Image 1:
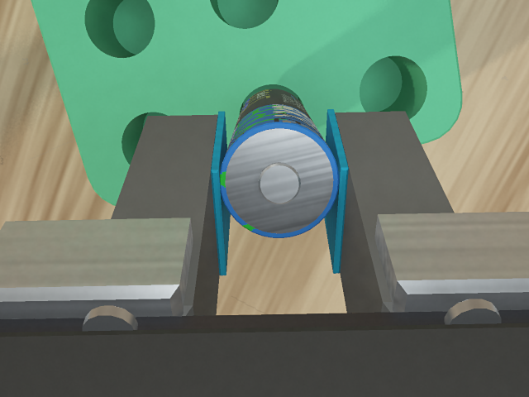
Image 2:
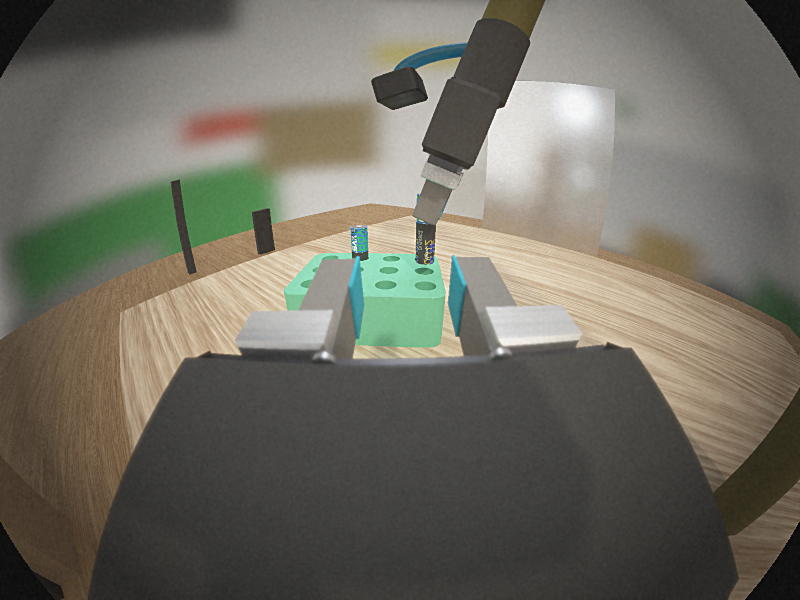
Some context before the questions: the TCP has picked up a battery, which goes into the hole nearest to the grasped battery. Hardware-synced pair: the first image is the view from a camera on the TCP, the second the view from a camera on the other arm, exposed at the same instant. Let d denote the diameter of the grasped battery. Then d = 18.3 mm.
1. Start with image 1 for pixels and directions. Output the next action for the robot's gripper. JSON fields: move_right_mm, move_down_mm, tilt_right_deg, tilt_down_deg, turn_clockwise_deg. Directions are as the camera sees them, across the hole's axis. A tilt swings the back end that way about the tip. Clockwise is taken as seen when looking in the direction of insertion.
{"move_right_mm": 0.0, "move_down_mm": -0.2, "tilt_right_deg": 0, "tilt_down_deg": 0, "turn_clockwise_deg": 0}
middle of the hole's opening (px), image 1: [272, 118]
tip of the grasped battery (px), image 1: [273, 123]
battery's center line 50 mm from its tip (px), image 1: [277, 162]
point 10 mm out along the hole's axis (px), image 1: [273, 123]
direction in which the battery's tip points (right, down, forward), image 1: [0.00, -0.27, 0.96]
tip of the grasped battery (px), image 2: [424, 261]
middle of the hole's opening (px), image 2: [424, 271]
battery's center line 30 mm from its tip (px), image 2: [425, 231]
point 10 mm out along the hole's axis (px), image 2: [424, 261]
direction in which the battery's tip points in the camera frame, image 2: [-0.01, 0.89, 0.47]
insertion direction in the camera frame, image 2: [-0.01, 0.89, 0.46]
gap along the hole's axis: 10 mm
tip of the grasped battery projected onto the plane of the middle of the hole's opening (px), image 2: [424, 271]
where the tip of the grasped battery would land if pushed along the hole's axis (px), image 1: [272, 119]
